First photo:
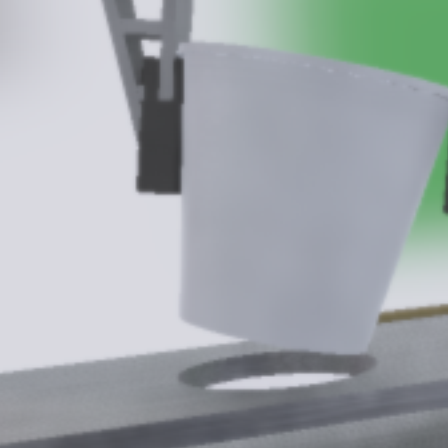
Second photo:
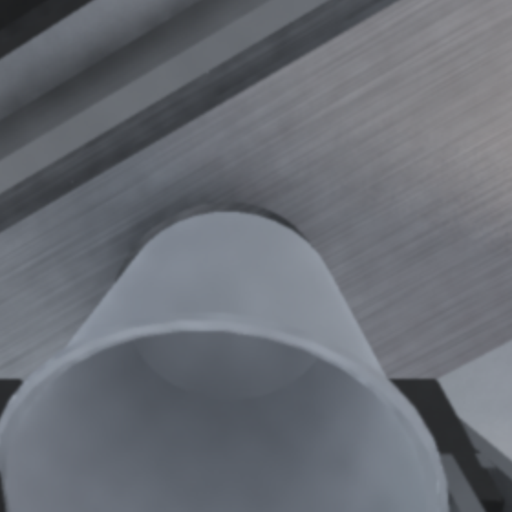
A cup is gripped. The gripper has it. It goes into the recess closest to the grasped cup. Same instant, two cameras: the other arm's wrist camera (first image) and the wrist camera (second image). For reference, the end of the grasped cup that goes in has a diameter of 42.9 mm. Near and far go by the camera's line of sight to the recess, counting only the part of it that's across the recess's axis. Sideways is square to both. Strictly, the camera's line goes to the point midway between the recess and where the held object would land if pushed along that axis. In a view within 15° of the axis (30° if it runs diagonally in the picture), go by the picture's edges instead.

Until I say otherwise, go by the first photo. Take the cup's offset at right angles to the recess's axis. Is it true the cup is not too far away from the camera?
Yes

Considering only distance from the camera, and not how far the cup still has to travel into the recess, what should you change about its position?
Move it farther from the camera

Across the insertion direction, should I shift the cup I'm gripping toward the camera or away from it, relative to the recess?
I should shift it away from the camera.

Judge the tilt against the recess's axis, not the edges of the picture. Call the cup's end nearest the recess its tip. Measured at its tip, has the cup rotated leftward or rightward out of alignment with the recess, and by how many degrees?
Leftward, 15.0°

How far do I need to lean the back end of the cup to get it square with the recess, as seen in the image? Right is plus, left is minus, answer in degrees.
-15.0°

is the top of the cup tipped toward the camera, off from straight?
no

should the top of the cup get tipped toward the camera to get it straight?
yes

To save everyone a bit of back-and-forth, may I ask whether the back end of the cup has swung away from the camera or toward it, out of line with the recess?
Away
